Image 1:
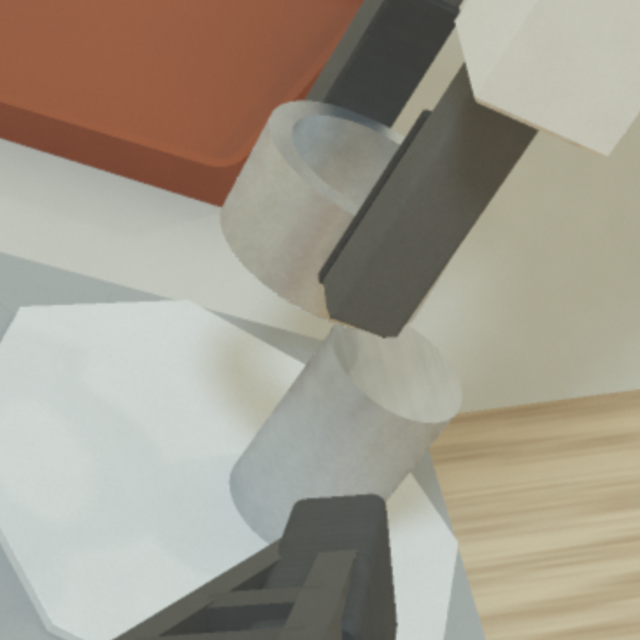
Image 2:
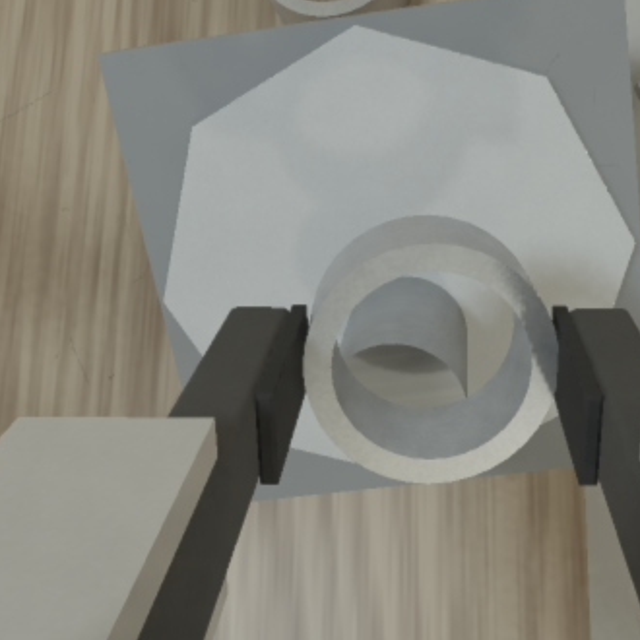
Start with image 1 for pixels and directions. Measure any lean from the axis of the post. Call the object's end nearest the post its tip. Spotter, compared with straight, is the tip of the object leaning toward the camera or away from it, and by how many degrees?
Toward the camera, 4°

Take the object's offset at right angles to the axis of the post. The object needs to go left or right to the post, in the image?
Right

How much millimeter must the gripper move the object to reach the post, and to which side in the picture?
19.7 mm to the right

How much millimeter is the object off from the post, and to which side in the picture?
19.7 mm to the left

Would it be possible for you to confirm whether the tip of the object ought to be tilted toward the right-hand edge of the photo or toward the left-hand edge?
It ought to be tilted toward the left-hand edge.

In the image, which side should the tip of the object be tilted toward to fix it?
Left
